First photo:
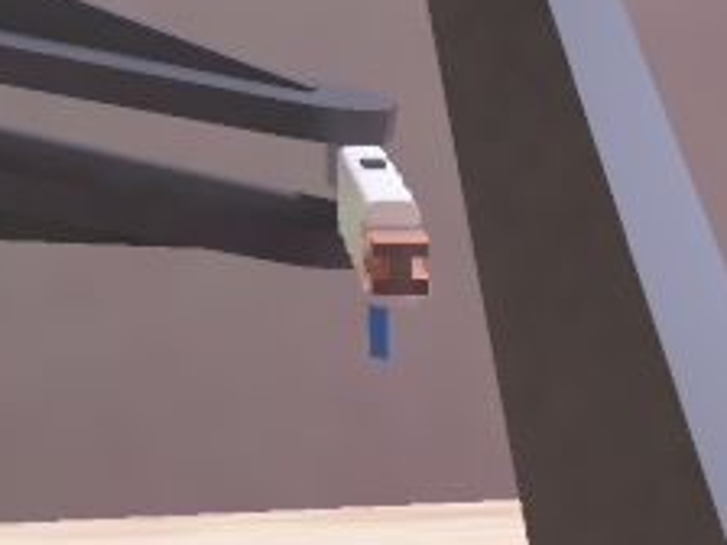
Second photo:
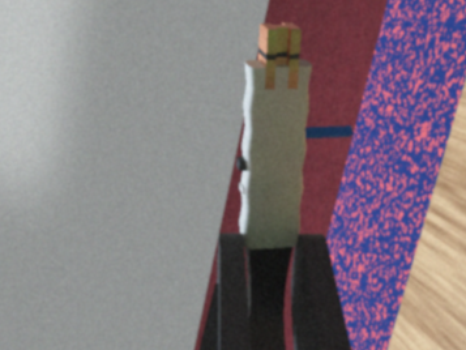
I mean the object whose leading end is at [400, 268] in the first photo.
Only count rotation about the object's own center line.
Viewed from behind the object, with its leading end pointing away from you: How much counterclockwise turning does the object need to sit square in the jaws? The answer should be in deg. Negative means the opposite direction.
9
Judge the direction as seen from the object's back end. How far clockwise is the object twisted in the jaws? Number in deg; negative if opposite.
9
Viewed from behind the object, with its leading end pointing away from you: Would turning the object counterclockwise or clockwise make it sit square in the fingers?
counterclockwise
